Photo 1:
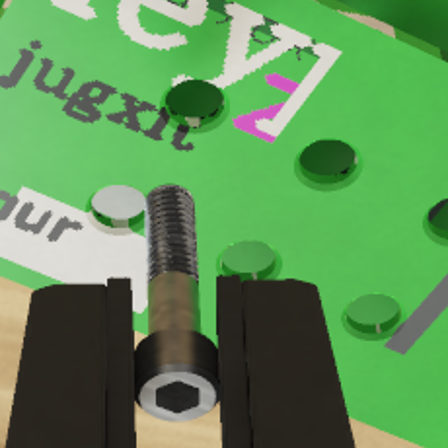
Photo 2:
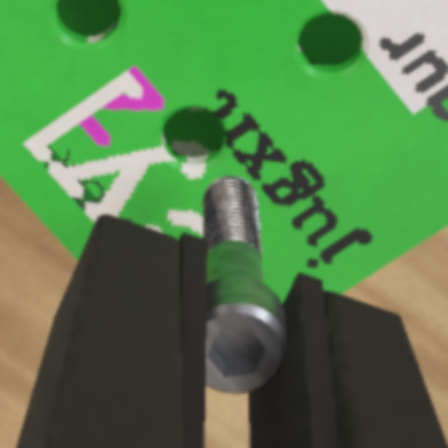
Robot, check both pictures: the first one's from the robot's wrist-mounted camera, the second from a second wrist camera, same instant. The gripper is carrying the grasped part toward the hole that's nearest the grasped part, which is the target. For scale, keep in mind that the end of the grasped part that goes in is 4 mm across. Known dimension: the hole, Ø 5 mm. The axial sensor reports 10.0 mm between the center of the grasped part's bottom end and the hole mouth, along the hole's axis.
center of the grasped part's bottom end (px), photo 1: [169, 200]
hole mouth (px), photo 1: [194, 106]
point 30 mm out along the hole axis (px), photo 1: [208, 373]
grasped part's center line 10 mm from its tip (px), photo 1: [173, 294]
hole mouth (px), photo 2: [193, 138]
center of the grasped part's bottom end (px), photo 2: [230, 199]
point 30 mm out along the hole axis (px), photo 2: [186, 379]
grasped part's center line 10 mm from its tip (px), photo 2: [233, 270]
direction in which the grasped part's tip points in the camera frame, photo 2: [-0.03, -0.28, 0.96]
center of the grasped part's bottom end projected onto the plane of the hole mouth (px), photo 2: [229, 132]
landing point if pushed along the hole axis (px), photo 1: [167, 121]

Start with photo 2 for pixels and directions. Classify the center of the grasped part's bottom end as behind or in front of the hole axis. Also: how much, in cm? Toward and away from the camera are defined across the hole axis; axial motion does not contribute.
0.1 cm in front

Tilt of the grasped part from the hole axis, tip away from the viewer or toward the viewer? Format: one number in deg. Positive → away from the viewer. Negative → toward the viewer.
3.1

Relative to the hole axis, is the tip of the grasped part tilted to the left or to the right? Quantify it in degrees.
0.8° left

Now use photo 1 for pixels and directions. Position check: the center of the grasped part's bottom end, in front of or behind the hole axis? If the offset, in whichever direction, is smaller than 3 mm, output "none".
none
